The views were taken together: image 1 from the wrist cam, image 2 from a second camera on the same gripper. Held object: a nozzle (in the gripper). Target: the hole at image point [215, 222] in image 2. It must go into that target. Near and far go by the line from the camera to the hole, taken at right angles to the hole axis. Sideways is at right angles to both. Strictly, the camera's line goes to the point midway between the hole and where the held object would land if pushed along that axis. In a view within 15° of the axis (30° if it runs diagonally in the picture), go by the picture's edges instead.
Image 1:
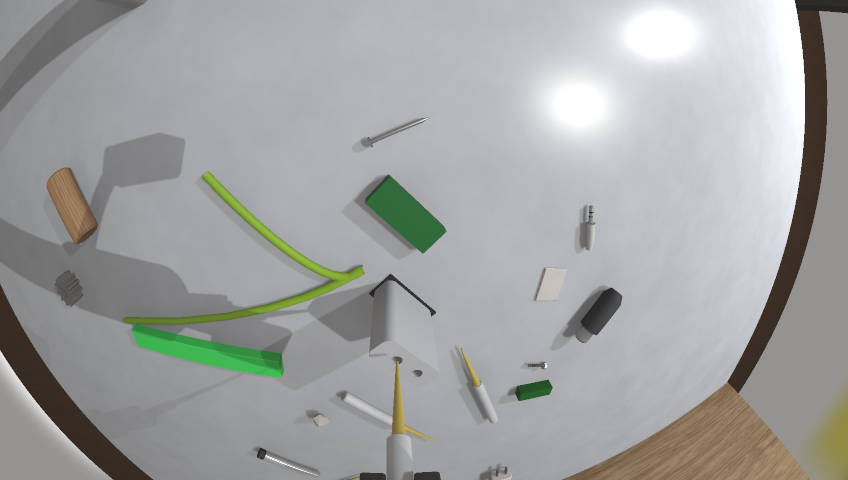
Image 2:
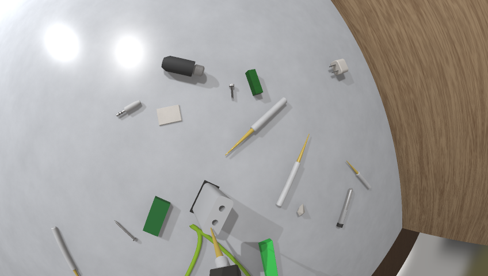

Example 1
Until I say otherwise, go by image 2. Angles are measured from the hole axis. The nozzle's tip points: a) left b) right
b

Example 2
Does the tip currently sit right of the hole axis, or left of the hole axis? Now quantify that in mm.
6.6 mm left

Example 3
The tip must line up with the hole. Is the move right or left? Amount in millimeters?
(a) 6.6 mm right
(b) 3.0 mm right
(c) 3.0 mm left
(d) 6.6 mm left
a
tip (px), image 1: (397, 361)
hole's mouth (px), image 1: (396, 360)
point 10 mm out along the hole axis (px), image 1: (396, 373)
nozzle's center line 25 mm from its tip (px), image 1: (397, 394)
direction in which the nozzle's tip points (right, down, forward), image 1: [-0.08, -0.32, 0.94]
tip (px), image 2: (210, 228)
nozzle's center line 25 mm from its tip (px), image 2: (215, 241)
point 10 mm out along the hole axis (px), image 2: (218, 226)
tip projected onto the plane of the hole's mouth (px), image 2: (209, 225)
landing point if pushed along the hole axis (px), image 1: (397, 352)
